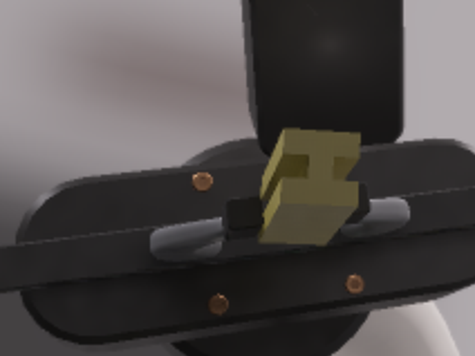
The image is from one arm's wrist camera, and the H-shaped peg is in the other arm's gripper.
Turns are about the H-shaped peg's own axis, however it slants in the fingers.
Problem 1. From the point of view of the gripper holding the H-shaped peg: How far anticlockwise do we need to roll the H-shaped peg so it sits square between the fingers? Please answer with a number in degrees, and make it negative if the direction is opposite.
-10.2

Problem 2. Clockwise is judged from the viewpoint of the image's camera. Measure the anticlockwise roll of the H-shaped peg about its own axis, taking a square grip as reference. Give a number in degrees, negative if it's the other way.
-10.2
